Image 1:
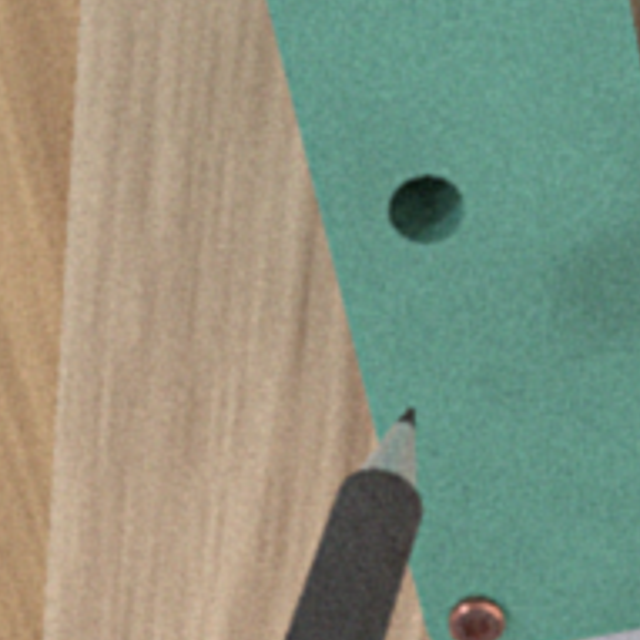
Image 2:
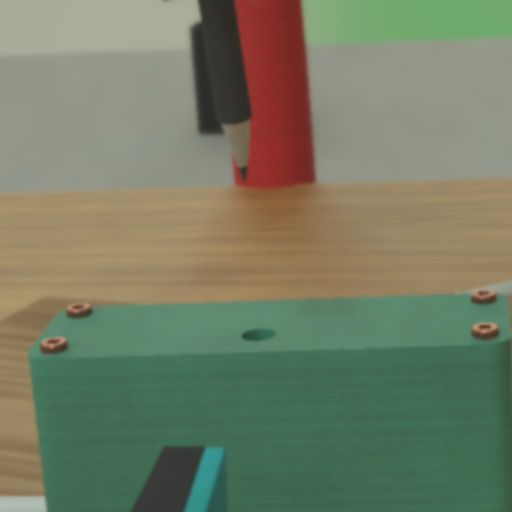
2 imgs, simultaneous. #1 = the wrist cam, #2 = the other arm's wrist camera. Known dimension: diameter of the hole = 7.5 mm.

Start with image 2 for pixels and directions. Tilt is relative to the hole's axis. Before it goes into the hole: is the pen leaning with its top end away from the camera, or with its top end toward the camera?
toward
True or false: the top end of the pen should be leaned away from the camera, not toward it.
True
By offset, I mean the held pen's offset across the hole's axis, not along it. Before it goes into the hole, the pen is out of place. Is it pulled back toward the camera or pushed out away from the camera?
Pulled back
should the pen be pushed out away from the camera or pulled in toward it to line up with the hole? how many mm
pushed out away from the camera, 4 mm
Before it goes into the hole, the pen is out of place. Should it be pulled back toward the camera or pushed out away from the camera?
Pushed out
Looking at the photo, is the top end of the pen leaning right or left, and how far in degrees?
Left, 4.2°
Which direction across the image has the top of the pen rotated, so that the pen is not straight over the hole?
Left
